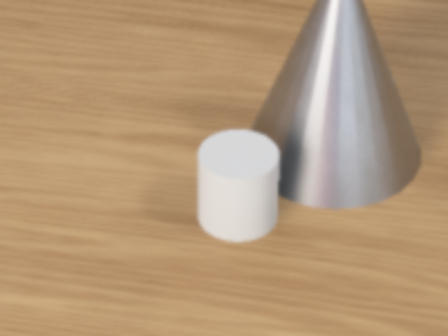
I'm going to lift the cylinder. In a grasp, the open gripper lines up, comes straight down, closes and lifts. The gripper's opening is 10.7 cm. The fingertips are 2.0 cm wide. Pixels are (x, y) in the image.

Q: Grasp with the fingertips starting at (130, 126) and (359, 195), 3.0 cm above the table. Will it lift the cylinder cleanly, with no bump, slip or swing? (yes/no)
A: yes
